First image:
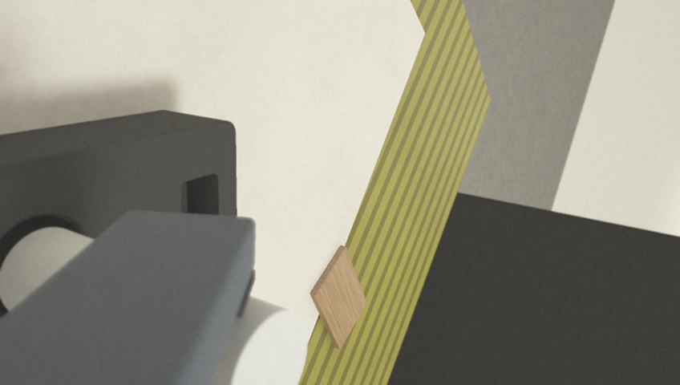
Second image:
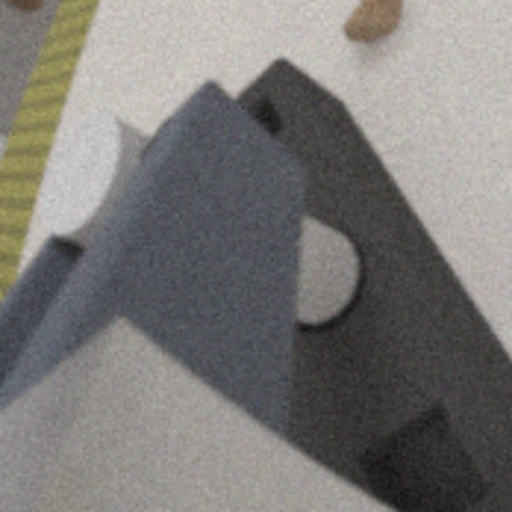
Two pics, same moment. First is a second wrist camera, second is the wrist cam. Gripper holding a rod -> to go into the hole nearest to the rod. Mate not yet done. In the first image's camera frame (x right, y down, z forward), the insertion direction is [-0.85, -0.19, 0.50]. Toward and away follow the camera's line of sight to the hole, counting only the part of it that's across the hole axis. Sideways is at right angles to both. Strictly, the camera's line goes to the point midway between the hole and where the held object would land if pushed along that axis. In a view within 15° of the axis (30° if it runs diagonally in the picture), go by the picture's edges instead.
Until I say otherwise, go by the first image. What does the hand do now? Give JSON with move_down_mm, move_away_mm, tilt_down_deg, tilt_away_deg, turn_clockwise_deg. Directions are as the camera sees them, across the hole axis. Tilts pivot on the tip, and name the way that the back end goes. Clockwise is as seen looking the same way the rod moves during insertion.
{"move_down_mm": -0.7, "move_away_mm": -0.5, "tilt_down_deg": 0, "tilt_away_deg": 0, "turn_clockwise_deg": 0}
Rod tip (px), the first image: [45, 273]
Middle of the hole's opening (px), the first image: [41, 268]
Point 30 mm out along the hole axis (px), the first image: [133, 306]
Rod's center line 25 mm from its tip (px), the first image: [121, 305]
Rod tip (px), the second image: [317, 275]
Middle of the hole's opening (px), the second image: [318, 279]
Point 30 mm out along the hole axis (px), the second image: [223, 241]
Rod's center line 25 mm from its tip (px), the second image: [239, 244]
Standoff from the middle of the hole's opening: 1 mm
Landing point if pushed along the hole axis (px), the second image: [321, 276]
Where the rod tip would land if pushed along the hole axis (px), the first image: [41, 271]

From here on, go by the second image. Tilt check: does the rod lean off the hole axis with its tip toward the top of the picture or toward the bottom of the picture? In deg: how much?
0°

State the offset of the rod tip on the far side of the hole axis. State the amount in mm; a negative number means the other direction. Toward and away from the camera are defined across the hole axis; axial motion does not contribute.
-1
